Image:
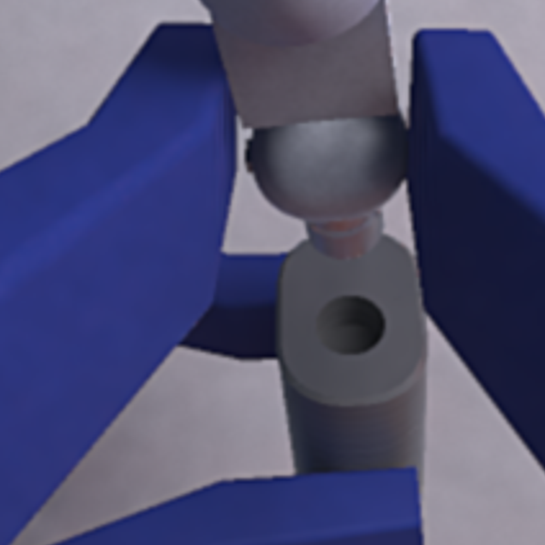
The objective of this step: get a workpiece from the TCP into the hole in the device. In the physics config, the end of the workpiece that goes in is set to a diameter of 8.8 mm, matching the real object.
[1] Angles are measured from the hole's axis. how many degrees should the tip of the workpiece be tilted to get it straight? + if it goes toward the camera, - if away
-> +3°
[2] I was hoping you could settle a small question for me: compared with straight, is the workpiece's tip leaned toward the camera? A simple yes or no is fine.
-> No
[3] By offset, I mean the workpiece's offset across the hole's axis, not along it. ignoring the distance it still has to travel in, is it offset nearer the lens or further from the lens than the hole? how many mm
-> nearer the lens, 2.4 mm
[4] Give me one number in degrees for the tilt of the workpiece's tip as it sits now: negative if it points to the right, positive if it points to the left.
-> -5°
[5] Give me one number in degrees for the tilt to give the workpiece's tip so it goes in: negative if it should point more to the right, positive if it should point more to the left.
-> +5°
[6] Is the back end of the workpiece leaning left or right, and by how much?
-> Left, 5°
